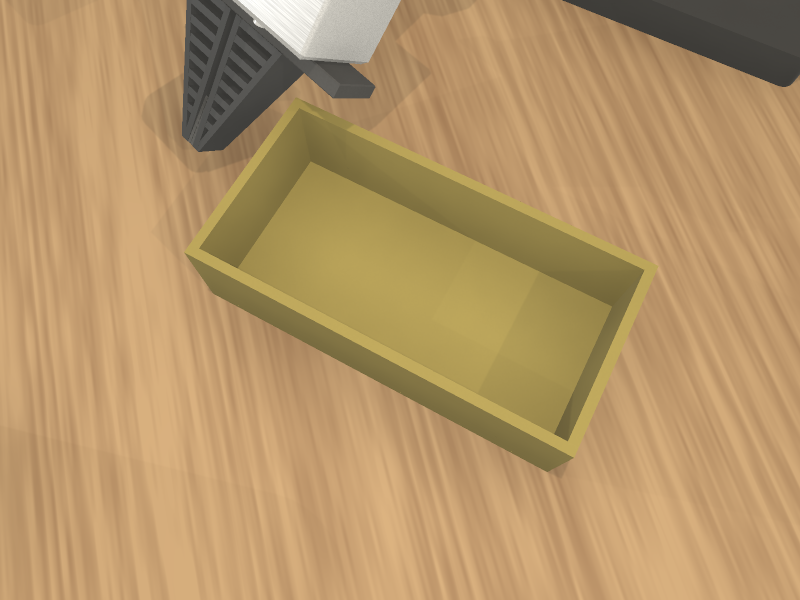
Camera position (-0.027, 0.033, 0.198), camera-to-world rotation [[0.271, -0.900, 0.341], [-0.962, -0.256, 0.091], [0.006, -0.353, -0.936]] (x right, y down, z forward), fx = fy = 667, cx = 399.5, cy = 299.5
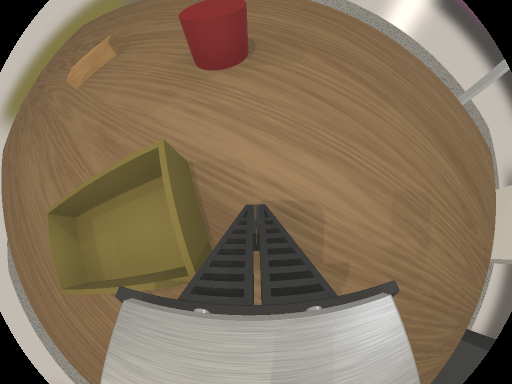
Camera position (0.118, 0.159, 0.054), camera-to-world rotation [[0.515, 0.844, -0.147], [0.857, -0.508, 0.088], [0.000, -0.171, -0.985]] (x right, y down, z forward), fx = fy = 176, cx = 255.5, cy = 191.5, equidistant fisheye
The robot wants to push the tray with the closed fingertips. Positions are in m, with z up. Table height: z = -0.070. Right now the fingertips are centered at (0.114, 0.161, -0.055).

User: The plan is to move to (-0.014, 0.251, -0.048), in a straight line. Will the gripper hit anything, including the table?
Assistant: No.
